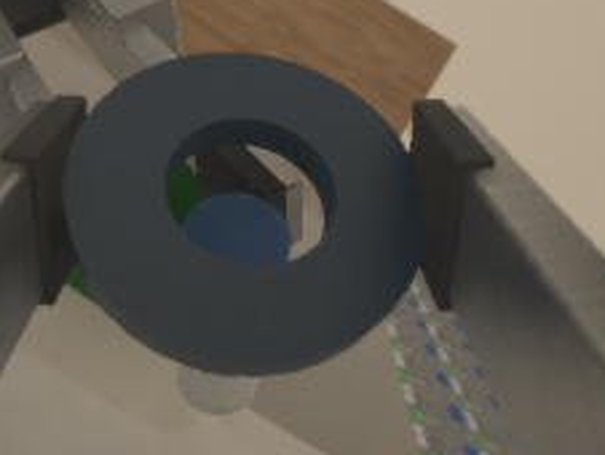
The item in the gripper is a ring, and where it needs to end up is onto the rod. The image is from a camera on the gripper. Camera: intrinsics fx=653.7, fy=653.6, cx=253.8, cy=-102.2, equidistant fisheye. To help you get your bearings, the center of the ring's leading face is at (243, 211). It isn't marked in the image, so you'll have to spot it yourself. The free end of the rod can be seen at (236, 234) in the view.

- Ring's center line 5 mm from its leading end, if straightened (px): (245, 196)
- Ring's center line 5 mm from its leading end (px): (248, 196)
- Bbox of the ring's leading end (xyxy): [65, 79, 409, 376]
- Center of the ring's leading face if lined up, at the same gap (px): (240, 201)
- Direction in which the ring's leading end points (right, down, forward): [-0.18, 0.82, 0.55]
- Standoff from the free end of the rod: 12.4 mm
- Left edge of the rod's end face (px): (191, 228)
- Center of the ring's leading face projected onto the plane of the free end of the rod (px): (239, 243)

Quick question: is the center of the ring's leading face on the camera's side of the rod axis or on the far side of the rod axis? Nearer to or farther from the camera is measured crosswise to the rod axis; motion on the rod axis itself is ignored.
Camera's side
